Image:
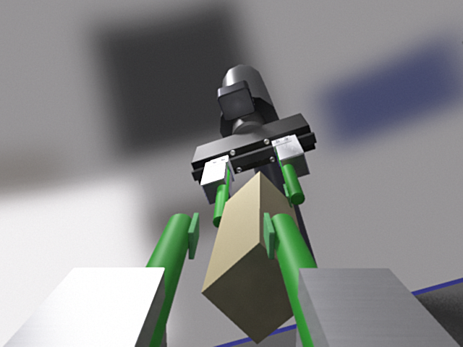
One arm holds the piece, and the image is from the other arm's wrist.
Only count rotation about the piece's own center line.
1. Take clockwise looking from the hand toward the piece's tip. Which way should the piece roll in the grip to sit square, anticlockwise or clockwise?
Anticlockwise
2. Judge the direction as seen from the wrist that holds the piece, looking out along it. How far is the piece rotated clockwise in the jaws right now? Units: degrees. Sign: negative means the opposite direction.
+26.2
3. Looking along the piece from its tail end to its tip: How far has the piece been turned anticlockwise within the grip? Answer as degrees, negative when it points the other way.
-26.2
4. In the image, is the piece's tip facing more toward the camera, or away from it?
Toward
